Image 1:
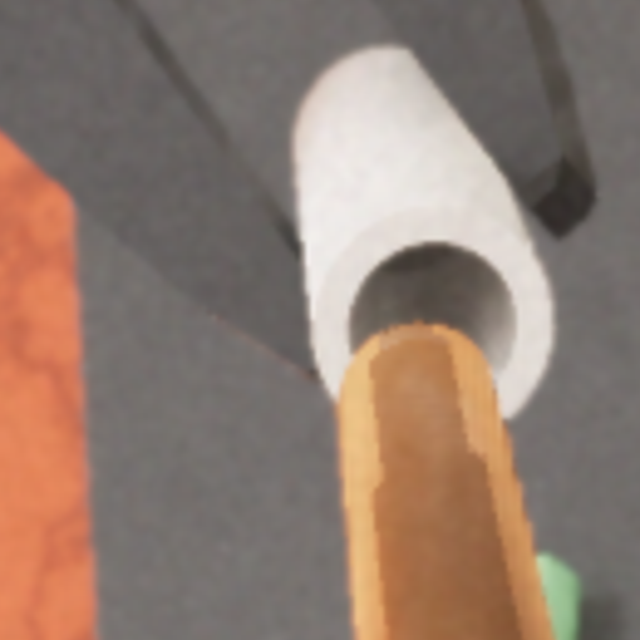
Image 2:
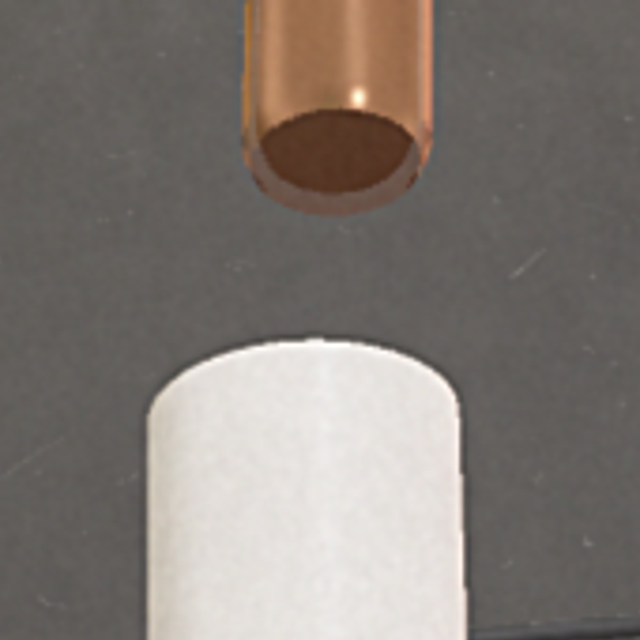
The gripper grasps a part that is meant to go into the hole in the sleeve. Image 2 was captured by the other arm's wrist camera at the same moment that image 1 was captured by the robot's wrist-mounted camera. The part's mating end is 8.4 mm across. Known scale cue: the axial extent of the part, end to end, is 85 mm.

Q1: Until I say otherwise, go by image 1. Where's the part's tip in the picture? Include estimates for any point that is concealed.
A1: (416, 397)

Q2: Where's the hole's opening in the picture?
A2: (432, 328)

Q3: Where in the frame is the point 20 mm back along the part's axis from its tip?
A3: (436, 524)

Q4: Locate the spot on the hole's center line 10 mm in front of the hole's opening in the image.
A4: (442, 370)

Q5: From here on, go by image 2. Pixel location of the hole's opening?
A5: (302, 423)

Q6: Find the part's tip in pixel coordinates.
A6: (335, 164)

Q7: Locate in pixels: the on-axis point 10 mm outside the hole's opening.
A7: (298, 216)

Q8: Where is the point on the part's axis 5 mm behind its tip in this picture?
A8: (337, 67)

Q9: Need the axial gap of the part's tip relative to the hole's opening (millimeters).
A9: 12.4

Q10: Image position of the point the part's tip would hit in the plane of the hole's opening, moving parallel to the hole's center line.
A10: (341, 419)

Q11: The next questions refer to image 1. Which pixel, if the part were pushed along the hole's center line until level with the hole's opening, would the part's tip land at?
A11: (405, 343)

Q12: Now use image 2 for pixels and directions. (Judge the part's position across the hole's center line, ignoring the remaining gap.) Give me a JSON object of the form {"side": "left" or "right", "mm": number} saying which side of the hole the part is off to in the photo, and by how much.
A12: {"side": "right", "mm": 1.7}

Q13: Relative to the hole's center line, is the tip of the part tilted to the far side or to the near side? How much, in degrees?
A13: 2.4 degrees to the near side

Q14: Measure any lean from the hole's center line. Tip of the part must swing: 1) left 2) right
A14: 2

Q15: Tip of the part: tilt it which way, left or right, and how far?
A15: 1.9° to the right
